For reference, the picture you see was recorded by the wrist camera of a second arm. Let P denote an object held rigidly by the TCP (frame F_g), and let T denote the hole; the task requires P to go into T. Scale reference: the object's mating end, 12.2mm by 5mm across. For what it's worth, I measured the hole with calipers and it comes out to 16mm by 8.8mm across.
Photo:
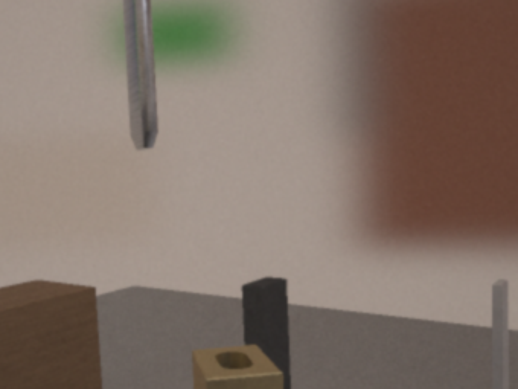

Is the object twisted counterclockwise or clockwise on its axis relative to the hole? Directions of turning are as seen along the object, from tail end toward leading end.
Counterclockwise
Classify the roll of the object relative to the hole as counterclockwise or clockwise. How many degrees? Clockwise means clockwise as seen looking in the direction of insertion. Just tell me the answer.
Counterclockwise, 18 degrees
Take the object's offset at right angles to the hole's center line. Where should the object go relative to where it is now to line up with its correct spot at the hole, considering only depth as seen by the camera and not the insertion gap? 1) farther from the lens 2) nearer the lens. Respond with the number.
2
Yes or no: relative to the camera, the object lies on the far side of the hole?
Yes
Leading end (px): (144, 148)
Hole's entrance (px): (233, 360)
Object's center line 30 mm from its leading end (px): (138, 36)
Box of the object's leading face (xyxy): [136, 147, 153, 150]
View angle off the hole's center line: 73 degrees
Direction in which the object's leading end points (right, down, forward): [0.05, 1.00, 0.05]
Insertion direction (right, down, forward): [0.06, 1.00, 0.05]
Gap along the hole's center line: 57.6 mm
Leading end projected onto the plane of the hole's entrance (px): (157, 359)
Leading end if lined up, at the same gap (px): (222, 143)
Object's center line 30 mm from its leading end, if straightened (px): (138, 36)
